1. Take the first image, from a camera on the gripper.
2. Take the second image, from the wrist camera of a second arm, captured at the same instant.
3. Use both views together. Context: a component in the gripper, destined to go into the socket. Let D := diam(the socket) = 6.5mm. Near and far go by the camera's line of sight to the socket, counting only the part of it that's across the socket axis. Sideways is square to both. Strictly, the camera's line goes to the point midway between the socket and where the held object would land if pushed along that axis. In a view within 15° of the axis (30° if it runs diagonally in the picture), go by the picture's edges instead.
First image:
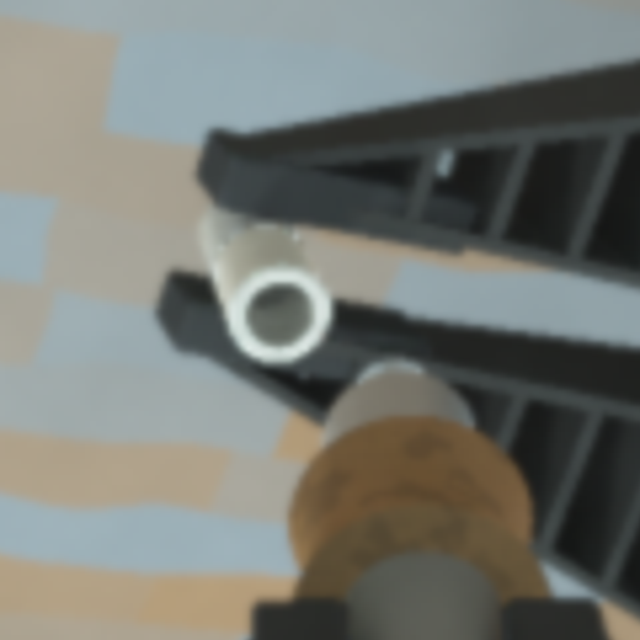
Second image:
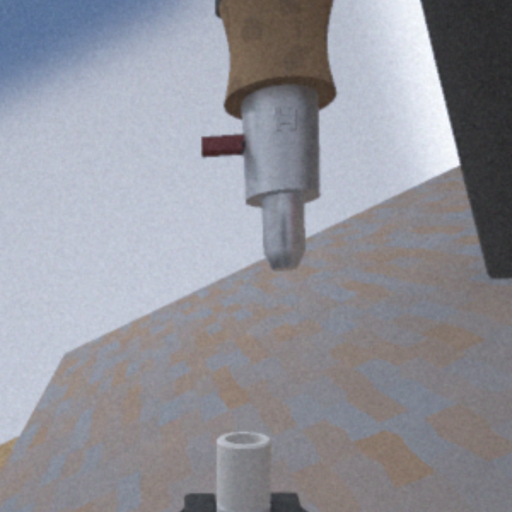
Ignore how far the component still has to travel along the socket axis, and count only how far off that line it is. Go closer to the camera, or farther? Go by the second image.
Farther.

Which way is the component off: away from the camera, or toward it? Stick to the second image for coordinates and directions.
toward

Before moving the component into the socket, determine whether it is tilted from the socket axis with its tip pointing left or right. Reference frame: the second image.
right

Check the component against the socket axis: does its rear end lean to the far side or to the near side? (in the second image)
far side

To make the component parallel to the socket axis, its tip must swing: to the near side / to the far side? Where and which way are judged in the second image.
far side

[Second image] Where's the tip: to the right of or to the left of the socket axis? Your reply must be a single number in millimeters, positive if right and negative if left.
6.0

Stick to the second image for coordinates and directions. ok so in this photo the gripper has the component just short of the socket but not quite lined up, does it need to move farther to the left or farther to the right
farther to the left

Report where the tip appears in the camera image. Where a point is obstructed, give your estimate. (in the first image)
[392, 385]

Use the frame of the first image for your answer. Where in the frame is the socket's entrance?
[280, 315]

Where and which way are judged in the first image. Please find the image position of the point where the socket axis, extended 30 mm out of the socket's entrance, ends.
[340, 456]

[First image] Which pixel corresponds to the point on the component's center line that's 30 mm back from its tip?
[415, 572]

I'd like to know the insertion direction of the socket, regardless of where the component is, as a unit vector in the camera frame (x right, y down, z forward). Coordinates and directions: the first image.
[-0.13, -0.44, 0.89]

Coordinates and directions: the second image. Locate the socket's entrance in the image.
[244, 438]

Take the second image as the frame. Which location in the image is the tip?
[284, 269]

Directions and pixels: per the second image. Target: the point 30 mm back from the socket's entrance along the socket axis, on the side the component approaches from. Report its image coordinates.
[245, 252]

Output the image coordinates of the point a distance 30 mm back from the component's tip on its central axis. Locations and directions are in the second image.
[278, 53]

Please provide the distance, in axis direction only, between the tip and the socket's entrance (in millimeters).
27.5 mm

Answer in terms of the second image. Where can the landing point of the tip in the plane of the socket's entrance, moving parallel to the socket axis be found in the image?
[280, 443]

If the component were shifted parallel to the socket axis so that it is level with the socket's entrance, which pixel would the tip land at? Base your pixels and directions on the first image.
[330, 264]
